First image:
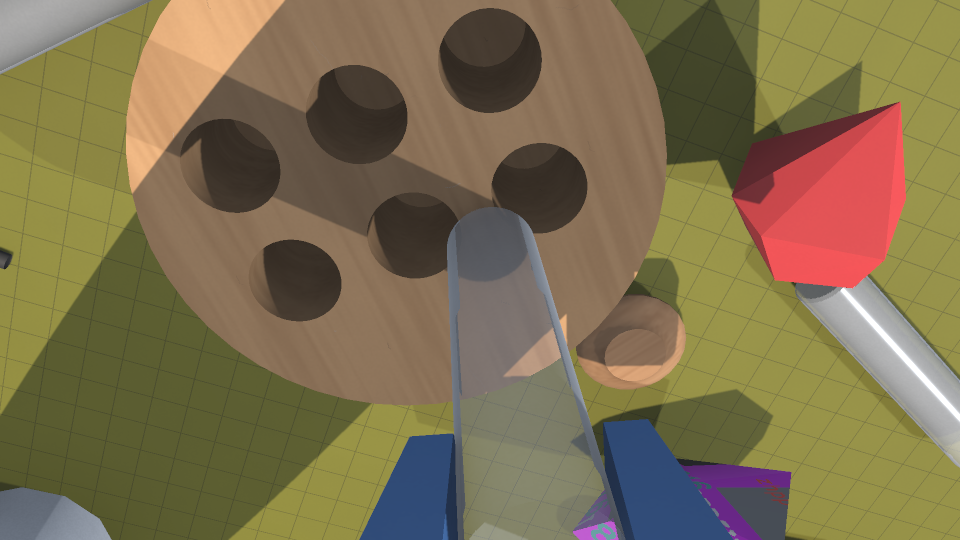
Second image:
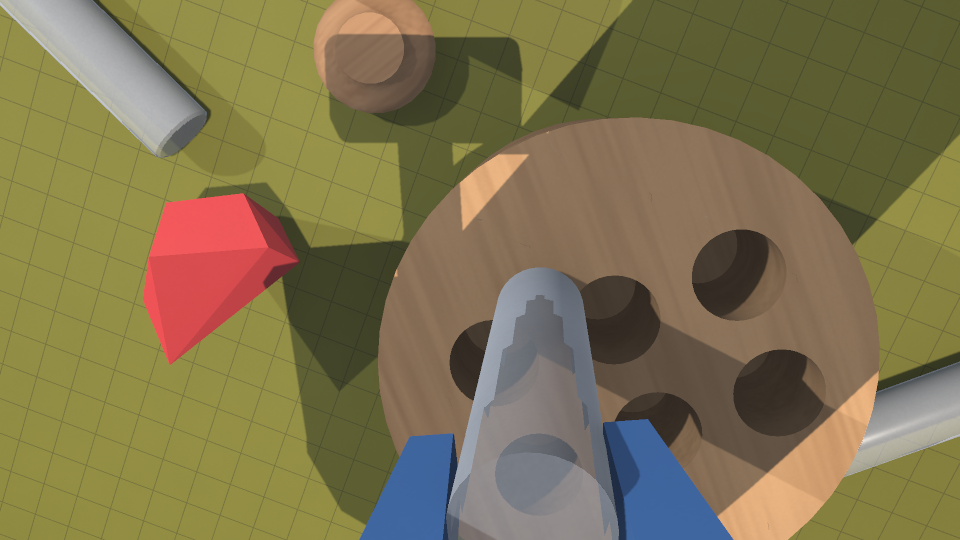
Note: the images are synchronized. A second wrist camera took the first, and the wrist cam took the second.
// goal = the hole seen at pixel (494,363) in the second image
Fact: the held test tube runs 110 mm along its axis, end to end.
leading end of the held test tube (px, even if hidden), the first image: [491, 247]
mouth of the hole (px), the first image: [539, 189]
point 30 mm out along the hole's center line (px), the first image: [552, 239]
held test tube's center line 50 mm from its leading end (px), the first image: [507, 344]
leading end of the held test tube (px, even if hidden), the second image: [540, 308]
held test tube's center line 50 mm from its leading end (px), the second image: [537, 374]
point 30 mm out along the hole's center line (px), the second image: [489, 401]
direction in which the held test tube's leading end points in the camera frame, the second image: [0.08, -0.22, 0.97]
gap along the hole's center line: 1 mm
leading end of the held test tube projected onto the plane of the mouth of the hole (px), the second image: [540, 308]
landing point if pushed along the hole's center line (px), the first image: [490, 246]

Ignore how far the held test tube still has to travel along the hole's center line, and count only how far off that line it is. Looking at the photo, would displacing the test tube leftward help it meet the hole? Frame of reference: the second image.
Yes

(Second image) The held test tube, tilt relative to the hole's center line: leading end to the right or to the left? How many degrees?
right, 1 degree

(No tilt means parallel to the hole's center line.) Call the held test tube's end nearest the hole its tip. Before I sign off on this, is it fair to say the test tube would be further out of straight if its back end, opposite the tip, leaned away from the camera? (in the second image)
Yes

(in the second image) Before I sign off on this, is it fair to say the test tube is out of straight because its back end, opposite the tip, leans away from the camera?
Yes

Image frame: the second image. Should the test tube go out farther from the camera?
Yes

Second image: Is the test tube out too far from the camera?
No

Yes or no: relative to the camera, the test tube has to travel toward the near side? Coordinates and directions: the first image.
Yes

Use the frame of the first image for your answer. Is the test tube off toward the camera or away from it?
away
